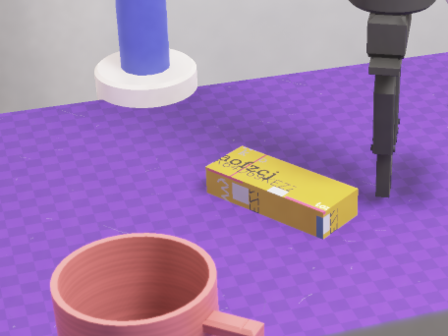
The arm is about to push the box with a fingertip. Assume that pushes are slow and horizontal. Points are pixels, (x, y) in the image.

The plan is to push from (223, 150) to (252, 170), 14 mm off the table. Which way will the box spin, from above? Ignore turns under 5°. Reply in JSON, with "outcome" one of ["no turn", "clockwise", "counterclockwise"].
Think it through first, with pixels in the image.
In the image, it goes mostly right.
The center of mass is at (280, 190).
The push's line passes through the center of mass.
Pushing right, through the center of mass, slides it with almost no turn.
Answer: {"outcome": "no turn"}
